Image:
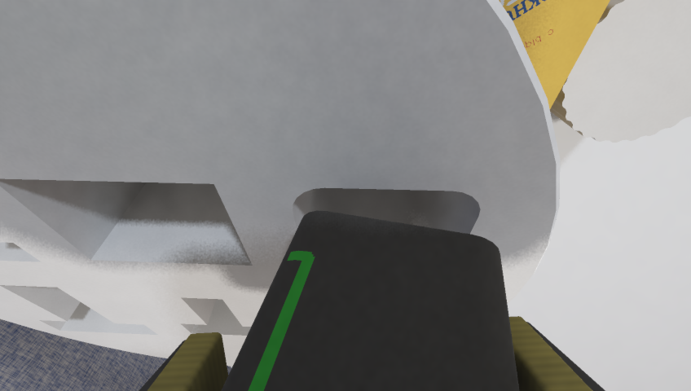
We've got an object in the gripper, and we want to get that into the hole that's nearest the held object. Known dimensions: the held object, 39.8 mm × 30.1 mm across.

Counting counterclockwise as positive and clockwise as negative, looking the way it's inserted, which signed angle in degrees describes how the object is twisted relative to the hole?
2.0°
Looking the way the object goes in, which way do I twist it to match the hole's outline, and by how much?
Clockwise, 2.0°
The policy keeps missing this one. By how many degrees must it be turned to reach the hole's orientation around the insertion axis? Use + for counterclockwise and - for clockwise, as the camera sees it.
-2.0°
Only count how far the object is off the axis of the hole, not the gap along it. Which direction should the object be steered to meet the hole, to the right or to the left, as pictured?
It should be steered to the left.
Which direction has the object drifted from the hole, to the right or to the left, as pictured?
It has drifted to the right.
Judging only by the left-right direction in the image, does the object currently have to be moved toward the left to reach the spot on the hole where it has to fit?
Yes
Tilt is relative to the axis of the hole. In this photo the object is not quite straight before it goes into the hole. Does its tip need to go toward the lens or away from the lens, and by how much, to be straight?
Toward the lens, 3.6°
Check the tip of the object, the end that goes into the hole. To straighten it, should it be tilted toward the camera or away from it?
Toward the camera
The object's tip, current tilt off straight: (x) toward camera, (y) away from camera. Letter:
y
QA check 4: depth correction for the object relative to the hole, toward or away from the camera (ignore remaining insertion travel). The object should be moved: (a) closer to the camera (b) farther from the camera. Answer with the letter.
b
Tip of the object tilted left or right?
Right
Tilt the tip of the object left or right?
Left
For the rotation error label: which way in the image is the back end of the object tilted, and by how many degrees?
Left, 11.2°
